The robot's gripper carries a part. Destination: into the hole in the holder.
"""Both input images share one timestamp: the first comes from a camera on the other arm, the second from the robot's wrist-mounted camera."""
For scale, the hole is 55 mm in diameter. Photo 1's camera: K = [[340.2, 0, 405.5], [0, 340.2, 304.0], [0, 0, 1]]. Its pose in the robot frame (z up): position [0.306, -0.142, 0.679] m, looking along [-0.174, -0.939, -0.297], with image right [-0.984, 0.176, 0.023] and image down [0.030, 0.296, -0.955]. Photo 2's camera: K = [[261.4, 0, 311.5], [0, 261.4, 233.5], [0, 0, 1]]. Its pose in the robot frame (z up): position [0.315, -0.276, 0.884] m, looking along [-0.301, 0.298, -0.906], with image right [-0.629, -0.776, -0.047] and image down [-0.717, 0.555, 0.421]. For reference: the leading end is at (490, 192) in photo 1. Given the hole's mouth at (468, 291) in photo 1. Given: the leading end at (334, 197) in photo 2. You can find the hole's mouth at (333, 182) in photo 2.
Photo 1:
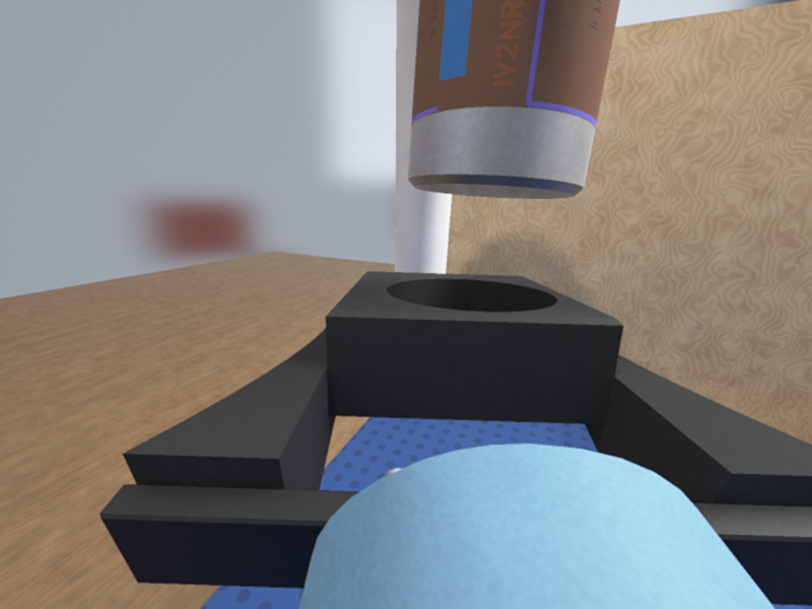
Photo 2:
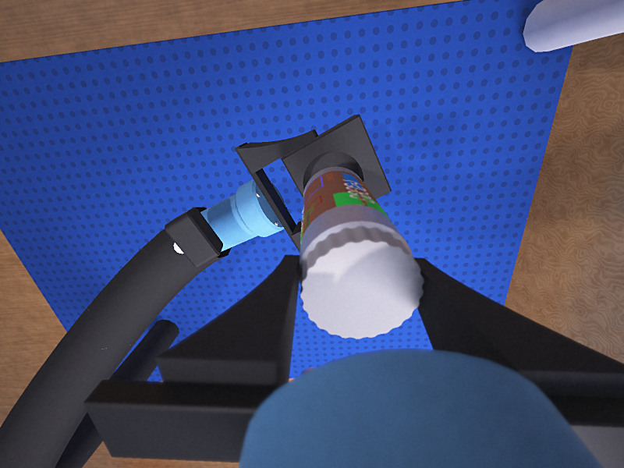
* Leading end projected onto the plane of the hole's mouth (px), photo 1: (482, 294)
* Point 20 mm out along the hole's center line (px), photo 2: (335, 188)
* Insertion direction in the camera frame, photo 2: [-0.02, -0.39, 0.92]
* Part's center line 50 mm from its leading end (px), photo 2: (341, 222)
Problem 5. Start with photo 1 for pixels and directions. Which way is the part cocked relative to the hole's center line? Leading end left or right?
Left
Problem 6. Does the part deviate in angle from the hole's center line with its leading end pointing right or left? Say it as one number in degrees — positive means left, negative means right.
3
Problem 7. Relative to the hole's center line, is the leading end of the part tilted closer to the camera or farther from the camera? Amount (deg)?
Farther, 1°
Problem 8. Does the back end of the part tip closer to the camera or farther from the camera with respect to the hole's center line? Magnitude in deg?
Closer, 1°
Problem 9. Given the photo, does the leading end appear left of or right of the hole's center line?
Right
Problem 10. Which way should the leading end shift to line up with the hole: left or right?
Left
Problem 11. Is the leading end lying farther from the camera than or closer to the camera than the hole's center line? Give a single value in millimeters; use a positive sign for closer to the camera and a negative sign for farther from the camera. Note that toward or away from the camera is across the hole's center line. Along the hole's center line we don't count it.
3.4
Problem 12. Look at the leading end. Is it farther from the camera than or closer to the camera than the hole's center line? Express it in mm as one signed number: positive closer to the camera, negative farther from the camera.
3.4
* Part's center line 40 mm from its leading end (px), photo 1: (509, 38)
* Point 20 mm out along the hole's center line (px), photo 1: (472, 230)
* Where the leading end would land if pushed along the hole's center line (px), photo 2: (331, 188)
